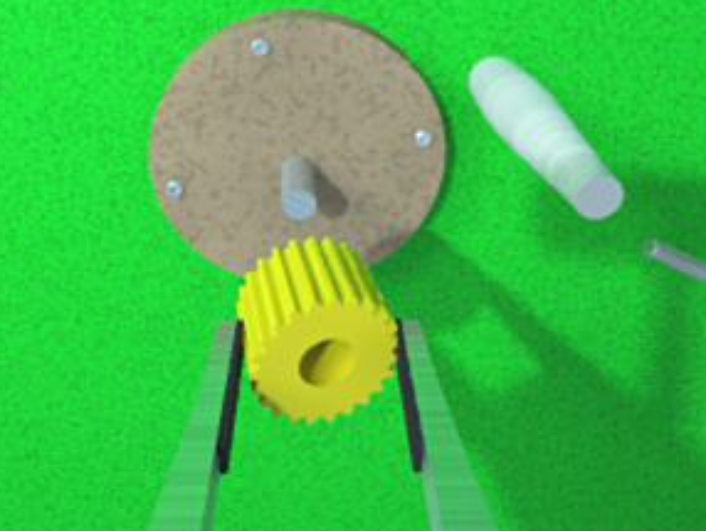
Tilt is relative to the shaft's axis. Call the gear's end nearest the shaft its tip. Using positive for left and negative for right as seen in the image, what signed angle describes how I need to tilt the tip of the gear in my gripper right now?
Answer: -11°
